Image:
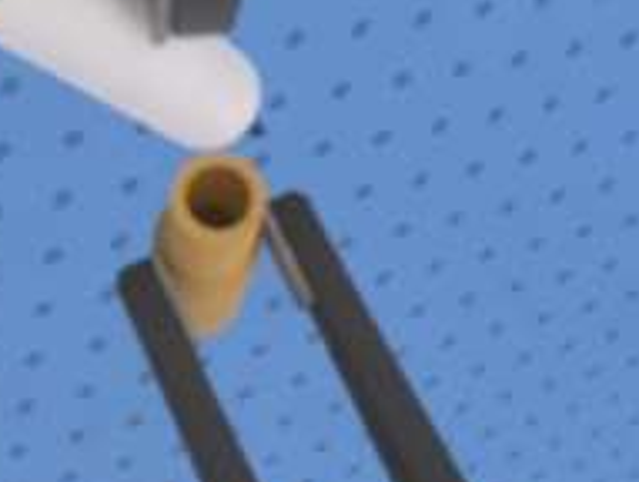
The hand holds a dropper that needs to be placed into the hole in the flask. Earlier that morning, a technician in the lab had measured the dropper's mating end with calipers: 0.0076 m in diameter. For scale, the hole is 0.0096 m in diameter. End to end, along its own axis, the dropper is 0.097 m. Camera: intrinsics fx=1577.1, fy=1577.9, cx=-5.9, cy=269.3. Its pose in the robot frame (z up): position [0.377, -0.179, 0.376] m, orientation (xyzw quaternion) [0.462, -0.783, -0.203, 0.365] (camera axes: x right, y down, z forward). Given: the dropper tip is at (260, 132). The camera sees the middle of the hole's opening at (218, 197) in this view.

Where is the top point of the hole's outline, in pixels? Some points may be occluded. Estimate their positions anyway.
(217, 164)
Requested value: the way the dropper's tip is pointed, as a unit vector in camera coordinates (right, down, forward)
[0.39, 0.08, 0.92]
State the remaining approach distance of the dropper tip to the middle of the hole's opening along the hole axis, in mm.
Hard to tell when looking along the axis: probably 0 to 16 mm. A side view would help.
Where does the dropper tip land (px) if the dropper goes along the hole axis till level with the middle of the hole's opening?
(253, 154)
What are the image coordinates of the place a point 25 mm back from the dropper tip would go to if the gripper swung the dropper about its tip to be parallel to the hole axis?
(277, 76)
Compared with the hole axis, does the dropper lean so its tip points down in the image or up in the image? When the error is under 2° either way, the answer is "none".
Up
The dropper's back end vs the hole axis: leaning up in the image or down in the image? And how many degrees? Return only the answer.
5° down
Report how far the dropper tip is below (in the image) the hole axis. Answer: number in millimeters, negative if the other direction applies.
-6.3
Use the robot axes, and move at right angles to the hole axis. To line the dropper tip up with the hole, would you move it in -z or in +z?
+z
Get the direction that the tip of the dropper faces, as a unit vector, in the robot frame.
[-0.86, -0.32, -0.40]
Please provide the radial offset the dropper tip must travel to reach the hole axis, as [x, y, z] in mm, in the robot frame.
[-1.5, 7.5, 2.6]
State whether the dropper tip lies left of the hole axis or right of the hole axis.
Right
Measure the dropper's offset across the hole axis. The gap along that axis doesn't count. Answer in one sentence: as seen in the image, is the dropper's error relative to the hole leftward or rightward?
Its error is rightward.
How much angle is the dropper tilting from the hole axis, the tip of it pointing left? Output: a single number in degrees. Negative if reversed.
-18
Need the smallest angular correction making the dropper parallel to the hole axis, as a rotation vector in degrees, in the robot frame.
[9, -4, -16]
